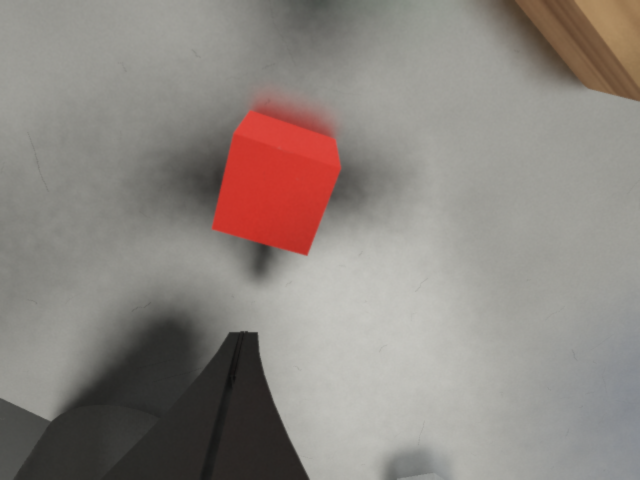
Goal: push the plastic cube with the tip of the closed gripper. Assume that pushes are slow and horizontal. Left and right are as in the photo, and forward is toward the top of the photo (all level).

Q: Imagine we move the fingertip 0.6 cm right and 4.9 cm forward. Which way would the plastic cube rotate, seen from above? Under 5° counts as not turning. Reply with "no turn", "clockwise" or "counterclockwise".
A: clockwise

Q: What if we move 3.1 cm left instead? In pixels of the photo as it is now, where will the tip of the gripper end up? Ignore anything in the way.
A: (148, 338)

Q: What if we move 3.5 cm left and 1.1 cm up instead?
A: (120, 364)

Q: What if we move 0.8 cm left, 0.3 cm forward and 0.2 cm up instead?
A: (216, 335)

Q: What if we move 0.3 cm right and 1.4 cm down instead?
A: (260, 309)
